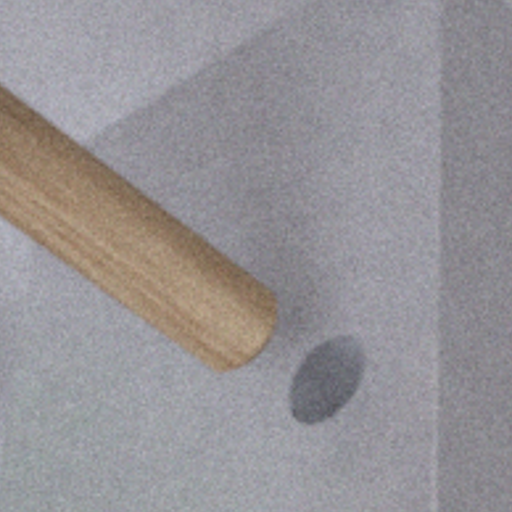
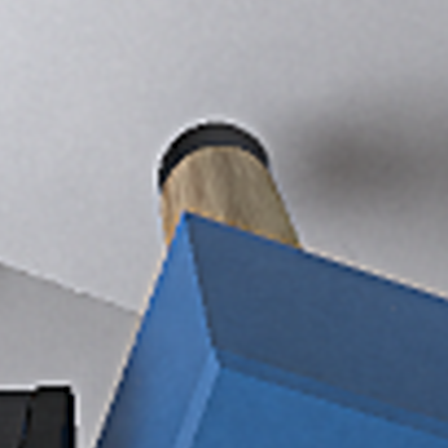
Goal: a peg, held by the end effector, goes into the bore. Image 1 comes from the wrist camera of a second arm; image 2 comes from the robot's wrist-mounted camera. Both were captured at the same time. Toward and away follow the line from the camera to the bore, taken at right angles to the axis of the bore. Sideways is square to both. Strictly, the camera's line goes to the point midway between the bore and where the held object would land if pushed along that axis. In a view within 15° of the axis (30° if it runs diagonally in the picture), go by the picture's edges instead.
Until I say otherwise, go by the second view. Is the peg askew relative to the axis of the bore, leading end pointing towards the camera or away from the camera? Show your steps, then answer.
Leading end at (218, 200)
30 mm back along its center line: (258, 340)
If it were straight, that would be at (203, 353)
The difference has a component of 16.1 px towards the camera
At about 16.21 px/mm, that's 16.1 / 16.21 = 1.0 mm
Its tail end leans asin(1.0 / 30) = 2° that way, so its leading end points away from the camera
=> Away
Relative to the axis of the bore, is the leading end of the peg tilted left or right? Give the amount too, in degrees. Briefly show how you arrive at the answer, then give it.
Leading end at (218, 200)
30 mm back along its center line: (258, 340)
If it were straight, that would be at (203, 353)
The difference has a component of 53.7 px right
At about 16.51 px/mm, that's 53.7 / 16.51 = 3.3 mm
Its tail end leans asin(3.3 / 30) = 6° that way, so its leading end points left
=> Left, 6 deg
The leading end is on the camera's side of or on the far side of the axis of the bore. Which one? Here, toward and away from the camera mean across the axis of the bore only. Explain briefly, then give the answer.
The second view: leading end at (218, 200), bore at (215, 179)
The first view: leading end at (251, 337), bore at (326, 379)
Let g be the gap along the axis, d the offset away from the second view's camera, and s the offset to the right in the second view
s ≈ 0.4 mm
In the second view it looks 1.6 mm out along the axis: 0.29 g + 0.96 d = 1.6
In the first view it looks 8.0 mm out along the axis: 0.8 g - 0.28 d + 0.53 s = 8.0
Solving: g = 9.3 mm, d = -1.2 mm
=> Camera's side
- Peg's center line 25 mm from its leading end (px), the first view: (48, 186)
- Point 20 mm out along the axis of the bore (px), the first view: (181, 276)
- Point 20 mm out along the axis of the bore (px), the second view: (207, 260)
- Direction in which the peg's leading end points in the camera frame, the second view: [-0.14, -0.06, 0.99]
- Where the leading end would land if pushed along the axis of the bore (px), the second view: (221, 166)
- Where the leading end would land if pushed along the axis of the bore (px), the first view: (316, 383)
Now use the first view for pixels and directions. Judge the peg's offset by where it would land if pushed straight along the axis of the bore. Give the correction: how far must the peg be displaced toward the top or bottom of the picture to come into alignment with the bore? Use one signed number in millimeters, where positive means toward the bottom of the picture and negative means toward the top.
-0.8 mm
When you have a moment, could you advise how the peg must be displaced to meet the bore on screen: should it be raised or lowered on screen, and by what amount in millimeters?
Raised, 0.8 mm
